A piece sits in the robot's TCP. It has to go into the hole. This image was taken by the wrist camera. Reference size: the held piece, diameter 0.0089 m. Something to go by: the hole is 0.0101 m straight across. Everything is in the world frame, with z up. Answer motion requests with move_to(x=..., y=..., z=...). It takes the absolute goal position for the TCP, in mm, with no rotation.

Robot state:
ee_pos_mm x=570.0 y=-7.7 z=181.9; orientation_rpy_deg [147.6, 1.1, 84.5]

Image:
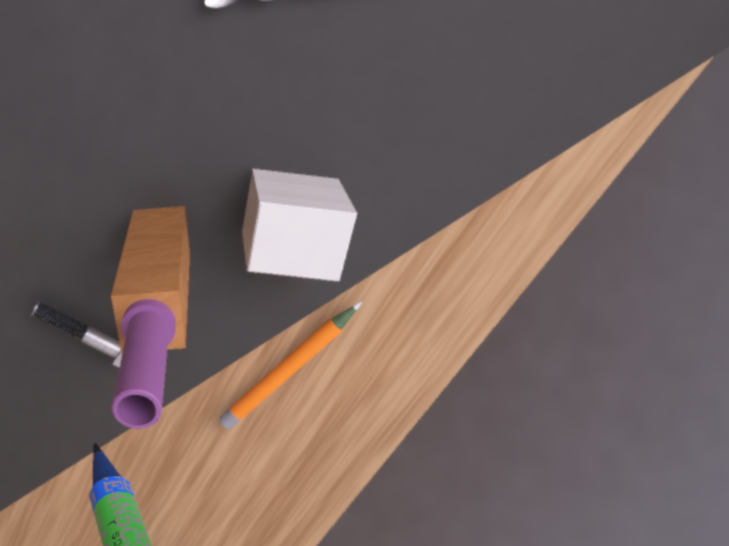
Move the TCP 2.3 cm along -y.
move_to(x=570.0, y=-30.7, z=181.9)
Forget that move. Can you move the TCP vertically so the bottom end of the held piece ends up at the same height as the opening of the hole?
move_to(x=570.0, y=-7.7, z=162.4)
